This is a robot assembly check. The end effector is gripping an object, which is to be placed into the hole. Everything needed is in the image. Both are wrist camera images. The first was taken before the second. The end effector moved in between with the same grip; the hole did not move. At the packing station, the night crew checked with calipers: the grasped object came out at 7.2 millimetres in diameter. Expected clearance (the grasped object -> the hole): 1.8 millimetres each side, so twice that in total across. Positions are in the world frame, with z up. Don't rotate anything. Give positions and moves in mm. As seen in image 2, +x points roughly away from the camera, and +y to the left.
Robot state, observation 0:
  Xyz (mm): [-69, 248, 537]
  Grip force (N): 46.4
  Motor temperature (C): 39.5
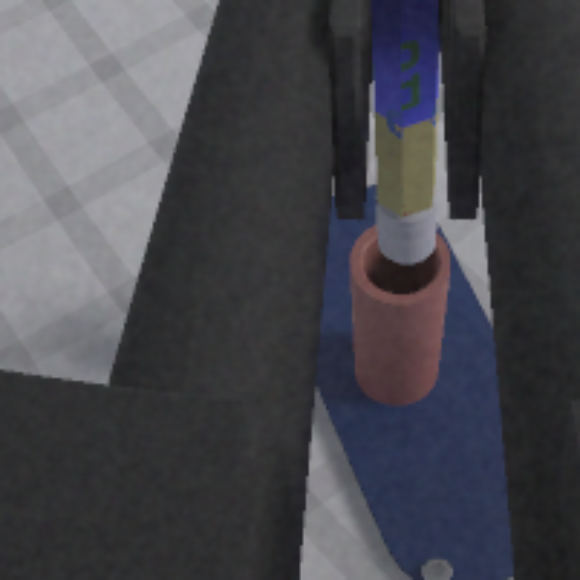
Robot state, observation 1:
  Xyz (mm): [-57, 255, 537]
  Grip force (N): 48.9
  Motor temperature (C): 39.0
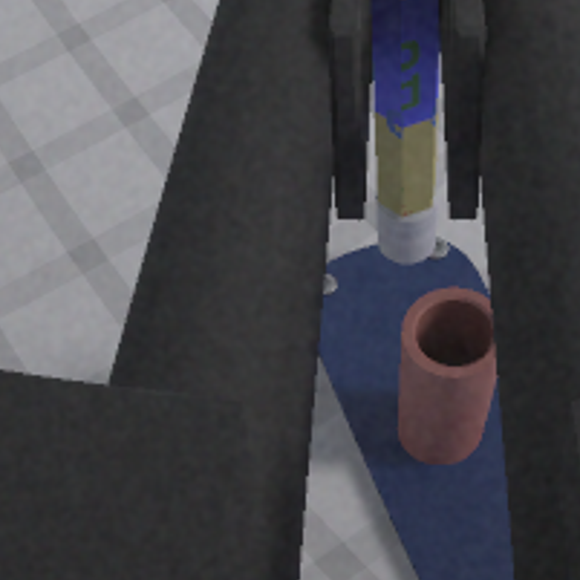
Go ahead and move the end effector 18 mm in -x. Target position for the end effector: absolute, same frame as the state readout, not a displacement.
[-75, 255, 537]
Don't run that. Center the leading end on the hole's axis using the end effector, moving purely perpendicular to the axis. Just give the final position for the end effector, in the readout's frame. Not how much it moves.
[-61, 248, 537]
